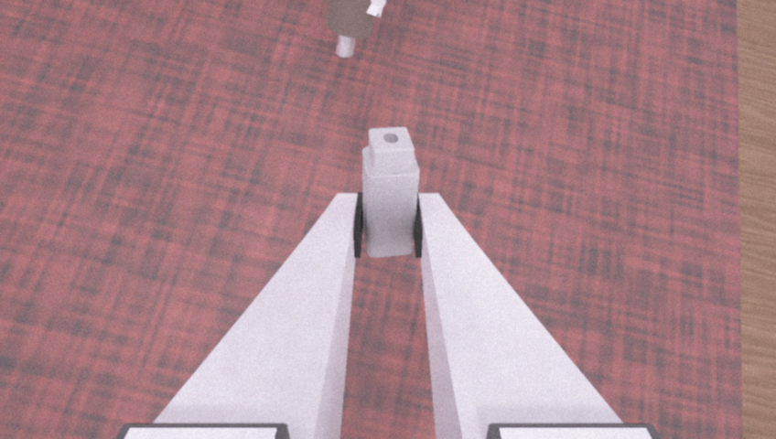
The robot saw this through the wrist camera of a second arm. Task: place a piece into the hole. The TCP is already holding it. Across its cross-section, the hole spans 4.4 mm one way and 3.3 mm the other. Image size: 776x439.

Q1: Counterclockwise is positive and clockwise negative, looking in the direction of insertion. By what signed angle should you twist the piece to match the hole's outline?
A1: +30°
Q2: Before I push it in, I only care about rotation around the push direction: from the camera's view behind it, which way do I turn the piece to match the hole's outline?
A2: Counterclockwise
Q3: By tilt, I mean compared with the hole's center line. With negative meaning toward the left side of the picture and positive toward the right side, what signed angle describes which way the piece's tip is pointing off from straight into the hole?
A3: -11°
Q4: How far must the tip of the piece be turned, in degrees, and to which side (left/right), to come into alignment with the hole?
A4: 11 degrees, right
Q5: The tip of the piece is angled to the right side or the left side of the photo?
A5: It is angled to the left side.
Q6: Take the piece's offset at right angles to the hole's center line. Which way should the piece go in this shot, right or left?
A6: It should go right.
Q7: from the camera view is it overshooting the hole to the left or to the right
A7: to the left
